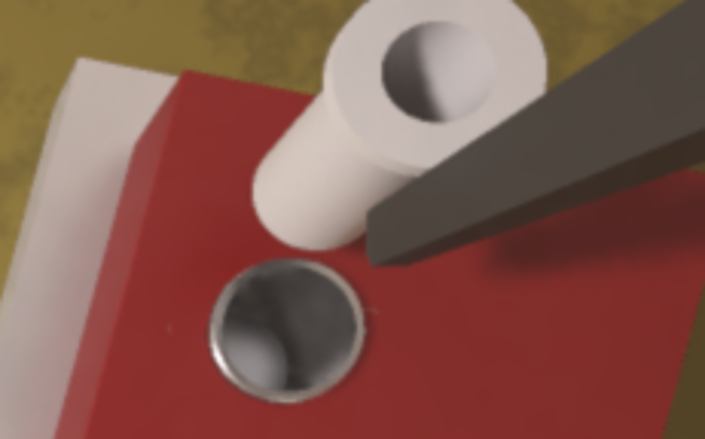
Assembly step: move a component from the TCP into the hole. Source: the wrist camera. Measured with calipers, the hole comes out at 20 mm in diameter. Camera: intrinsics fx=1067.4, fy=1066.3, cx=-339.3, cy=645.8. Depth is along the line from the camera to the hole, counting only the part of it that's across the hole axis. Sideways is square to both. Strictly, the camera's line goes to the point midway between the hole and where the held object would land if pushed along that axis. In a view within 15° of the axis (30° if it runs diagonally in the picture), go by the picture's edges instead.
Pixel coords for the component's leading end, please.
(317, 190)

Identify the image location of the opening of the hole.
(288, 328)

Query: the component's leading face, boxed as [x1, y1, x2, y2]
[253, 132, 381, 249]

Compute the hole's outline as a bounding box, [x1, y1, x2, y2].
[222, 266, 355, 391]

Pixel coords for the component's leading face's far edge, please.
(365, 152)

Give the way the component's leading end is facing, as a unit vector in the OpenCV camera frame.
[0.10, 0.08, 0.99]

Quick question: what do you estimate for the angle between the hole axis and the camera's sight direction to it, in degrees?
29

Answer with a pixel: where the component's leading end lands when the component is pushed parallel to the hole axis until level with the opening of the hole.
(284, 220)

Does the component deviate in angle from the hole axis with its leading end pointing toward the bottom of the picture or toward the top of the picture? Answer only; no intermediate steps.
down

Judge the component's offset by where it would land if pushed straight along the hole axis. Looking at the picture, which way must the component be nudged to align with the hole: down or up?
Down

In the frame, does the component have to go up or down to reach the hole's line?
It has to go down in the frame.

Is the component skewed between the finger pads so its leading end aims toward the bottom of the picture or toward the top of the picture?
down
